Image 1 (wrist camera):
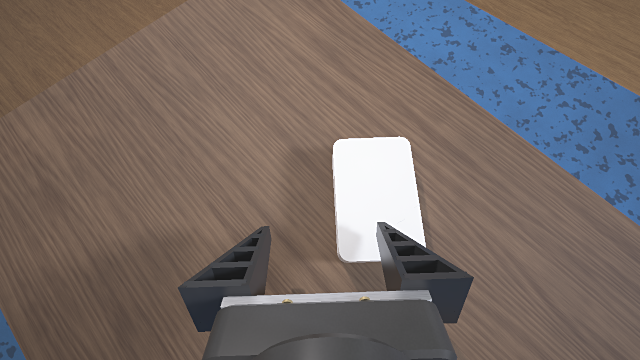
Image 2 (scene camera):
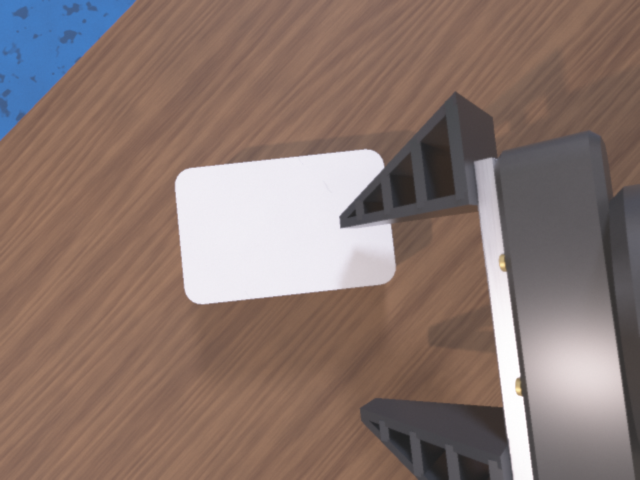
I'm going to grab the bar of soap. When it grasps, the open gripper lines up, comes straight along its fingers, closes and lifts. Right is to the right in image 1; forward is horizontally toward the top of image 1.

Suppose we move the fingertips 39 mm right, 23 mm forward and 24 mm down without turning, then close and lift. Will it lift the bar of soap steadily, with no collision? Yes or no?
Yes

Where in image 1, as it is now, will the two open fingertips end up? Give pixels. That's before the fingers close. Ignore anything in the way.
(330, 206) and (422, 203)

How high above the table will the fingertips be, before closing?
14 mm
